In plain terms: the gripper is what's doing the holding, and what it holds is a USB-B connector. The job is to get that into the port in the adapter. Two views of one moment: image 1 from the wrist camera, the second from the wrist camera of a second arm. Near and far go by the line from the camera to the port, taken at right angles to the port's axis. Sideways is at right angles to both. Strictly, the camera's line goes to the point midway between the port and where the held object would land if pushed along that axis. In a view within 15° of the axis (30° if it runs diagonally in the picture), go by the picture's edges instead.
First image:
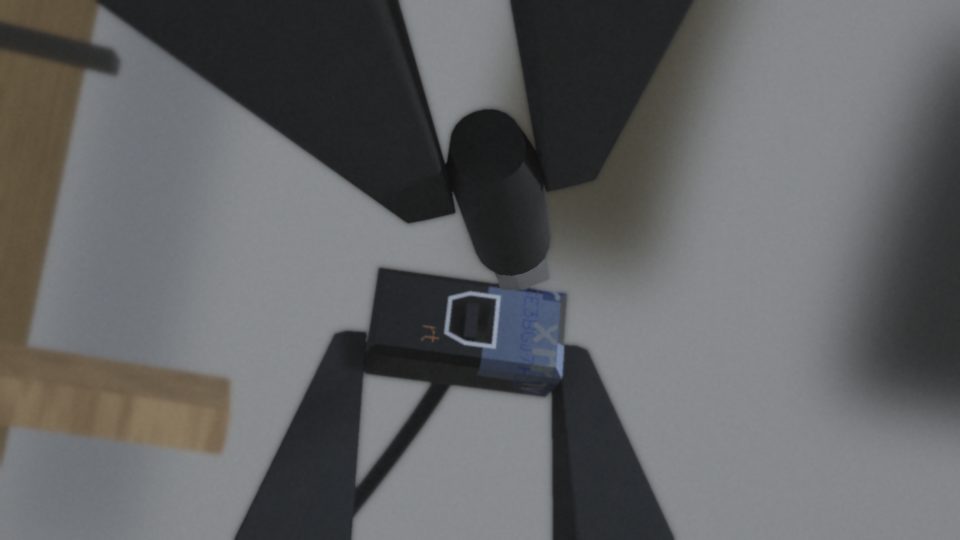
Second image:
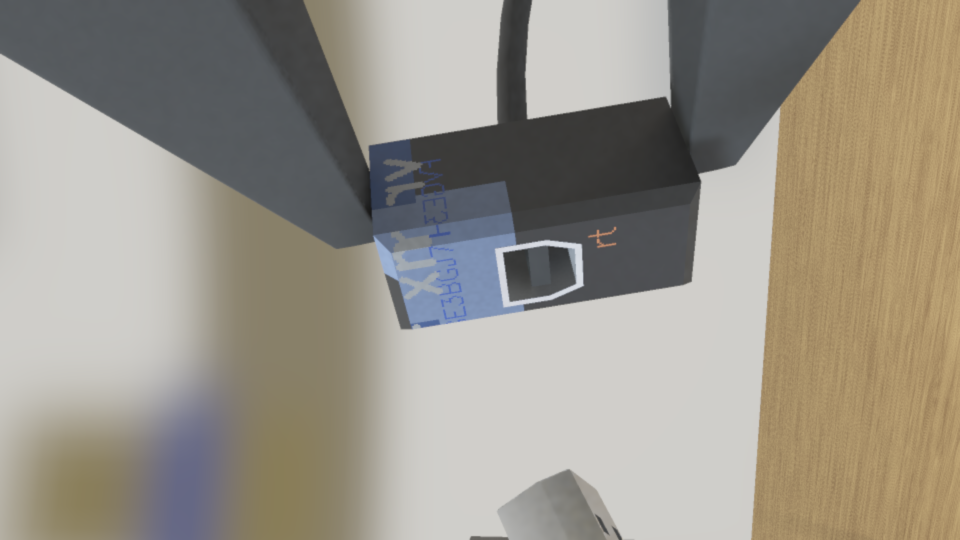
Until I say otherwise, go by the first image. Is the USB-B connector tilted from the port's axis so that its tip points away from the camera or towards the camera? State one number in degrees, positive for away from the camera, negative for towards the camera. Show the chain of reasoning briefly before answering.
Tip at (517, 265)
30 mm back along its center line: (496, 179)
If it were straight, that would be at (559, 172)
The difference has a component of 26.8 px towards the camera
At about 7.5 px/mm, that's 26.8 / 7.5 = 3.6 mm
Its tail end leans asin(3.6 / 30) = 7° that way, so its tip points away from the camera
Final answer: 7
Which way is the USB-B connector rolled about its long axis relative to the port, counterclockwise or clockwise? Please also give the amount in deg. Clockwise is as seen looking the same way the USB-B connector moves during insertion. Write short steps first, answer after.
Across its tip, its midline runs from (494, 273) to (540, 256)
Matched to the port, that would run from (493, 263) to (542, 266)
So it's rolled about 25° counterclockwise
Final answer: Counterclockwise, 25 deg
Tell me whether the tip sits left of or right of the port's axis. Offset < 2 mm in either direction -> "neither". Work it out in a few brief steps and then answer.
Tip at (517, 265), port at (472, 318)
Gap along the axis ≈ 26.9 mm
Pushed straight in, it lands at (492, 320)
Its miss has a component of 19.6 px right
Scale that way ≈ 5.7 px/mm
Offset = 19.6 / 5.7 = 3.4 mm
Final answer: Right
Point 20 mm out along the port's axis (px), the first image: (487, 278)
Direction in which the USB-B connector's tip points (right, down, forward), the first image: [0.13, 0.33, 0.93]
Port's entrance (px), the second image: (540, 272)
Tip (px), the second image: (549, 499)
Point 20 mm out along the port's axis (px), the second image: (574, 427)
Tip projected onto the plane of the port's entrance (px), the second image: (508, 278)
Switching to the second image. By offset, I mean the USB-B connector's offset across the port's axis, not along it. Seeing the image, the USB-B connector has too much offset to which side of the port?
The left
